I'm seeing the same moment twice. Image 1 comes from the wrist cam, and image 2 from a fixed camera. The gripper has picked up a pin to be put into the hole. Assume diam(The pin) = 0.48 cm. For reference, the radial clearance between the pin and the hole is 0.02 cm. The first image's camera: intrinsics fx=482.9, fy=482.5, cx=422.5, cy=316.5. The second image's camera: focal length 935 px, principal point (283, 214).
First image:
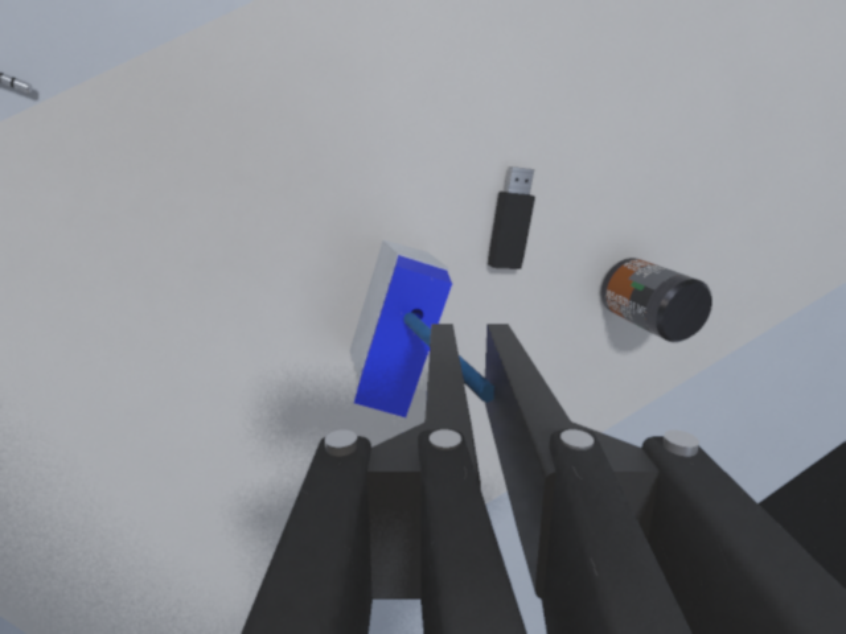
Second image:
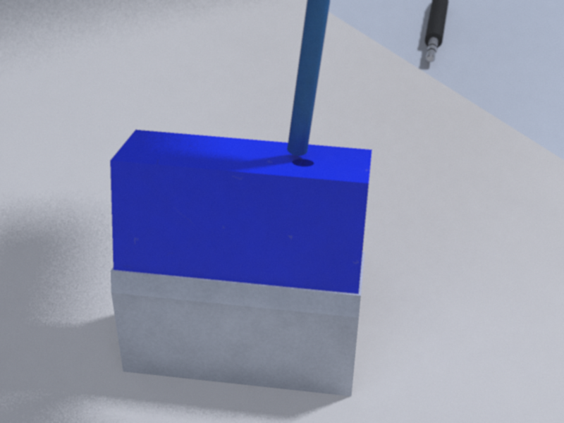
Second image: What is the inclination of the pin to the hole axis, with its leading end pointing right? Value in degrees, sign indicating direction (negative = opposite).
-4

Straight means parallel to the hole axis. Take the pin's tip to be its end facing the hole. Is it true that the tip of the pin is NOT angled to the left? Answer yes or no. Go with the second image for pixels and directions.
no

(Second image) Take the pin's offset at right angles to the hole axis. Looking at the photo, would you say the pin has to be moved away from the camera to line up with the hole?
No

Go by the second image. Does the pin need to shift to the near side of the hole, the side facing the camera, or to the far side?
near

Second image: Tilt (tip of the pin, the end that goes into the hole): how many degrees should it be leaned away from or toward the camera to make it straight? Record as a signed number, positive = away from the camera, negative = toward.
-15°

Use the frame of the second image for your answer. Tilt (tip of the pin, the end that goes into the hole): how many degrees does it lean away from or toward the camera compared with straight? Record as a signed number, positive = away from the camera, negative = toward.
15°
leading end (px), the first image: (409, 318)
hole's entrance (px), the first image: (417, 314)
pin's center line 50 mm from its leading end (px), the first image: (458, 365)
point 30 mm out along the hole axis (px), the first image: (418, 340)
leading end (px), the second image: (297, 149)
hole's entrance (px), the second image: (303, 162)
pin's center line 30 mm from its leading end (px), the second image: (313, 33)
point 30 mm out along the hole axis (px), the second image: (310, 32)
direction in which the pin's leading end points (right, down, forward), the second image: [-0.11, 0.77, 0.63]
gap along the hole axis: 2.2 mm
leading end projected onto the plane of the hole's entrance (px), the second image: (296, 158)
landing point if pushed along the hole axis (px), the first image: (409, 316)
